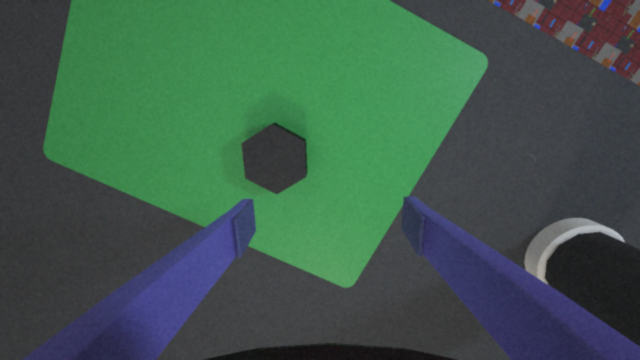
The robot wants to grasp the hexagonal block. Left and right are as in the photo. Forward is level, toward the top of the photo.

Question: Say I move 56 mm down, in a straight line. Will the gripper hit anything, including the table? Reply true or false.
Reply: false

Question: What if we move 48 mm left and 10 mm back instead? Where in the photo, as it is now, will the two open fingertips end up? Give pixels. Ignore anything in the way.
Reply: (177, 229) and (319, 227)

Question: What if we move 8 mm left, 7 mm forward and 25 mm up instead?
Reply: (225, 222) and (402, 220)
